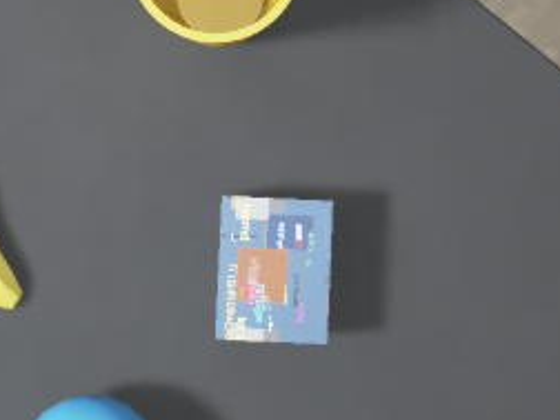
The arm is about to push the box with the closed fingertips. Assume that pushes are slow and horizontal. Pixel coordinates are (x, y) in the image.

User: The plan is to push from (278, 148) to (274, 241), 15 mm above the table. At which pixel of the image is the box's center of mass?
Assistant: (273, 267)

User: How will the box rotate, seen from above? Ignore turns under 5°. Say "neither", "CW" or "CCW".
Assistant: neither
